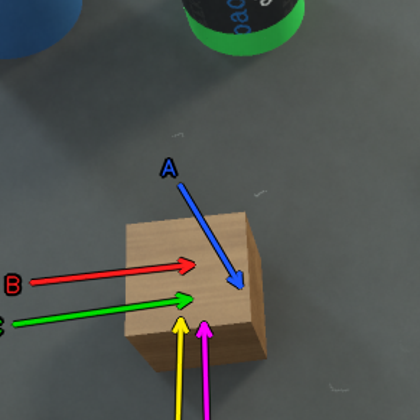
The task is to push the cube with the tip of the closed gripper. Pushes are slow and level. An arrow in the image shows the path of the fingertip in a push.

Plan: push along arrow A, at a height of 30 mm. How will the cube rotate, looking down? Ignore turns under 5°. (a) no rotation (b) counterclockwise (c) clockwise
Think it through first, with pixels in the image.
The push goes from [180, 185] to [240, 286].
In the image, it goes mostly down.
The center of mass is at [199, 294]. Projected to the push's height, it's at [194, 284].
The push's line passes right of the center of mass.
Pushing down, right of the center of mass, turns it clockwise.
Answer: c
